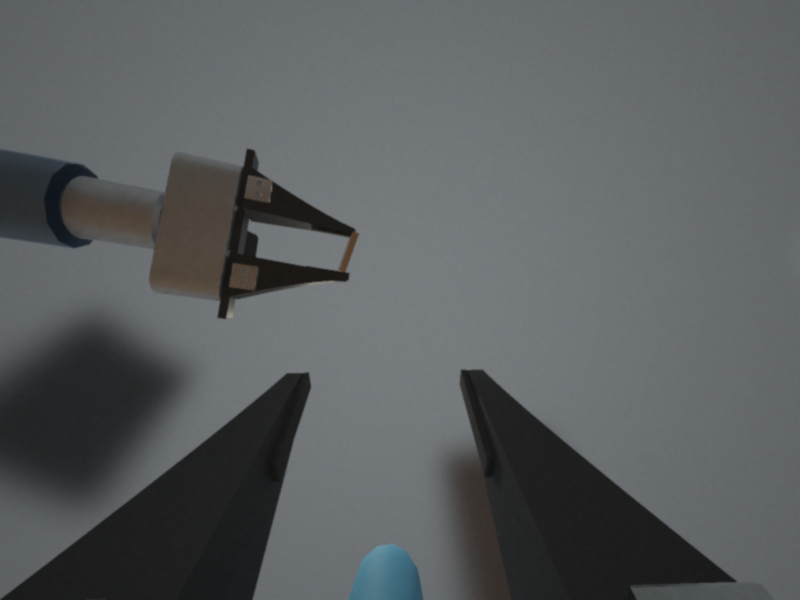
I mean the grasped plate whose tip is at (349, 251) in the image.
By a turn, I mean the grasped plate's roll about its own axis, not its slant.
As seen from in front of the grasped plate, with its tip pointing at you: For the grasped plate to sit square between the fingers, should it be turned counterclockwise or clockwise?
Counterclockwise
